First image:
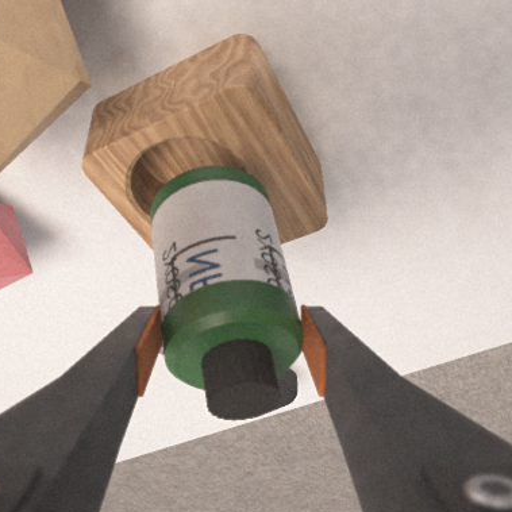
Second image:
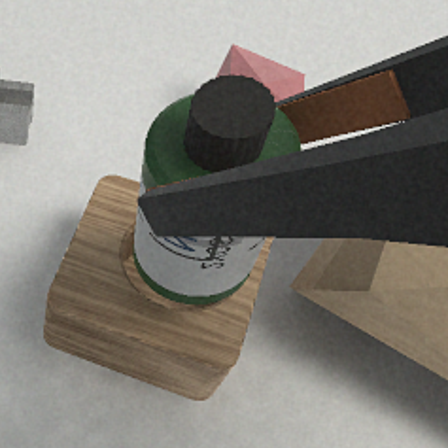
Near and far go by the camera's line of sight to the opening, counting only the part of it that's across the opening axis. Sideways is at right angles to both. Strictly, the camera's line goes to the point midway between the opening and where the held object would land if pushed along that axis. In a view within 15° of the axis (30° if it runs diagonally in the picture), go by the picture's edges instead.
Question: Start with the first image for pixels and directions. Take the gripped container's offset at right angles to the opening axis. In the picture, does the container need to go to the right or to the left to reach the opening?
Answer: It needs to go to the left.

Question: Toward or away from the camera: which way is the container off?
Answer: Toward the camera

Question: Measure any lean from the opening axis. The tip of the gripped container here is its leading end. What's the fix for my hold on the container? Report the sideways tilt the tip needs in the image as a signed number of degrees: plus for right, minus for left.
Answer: 8°

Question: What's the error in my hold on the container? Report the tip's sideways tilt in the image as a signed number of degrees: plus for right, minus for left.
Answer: -8°
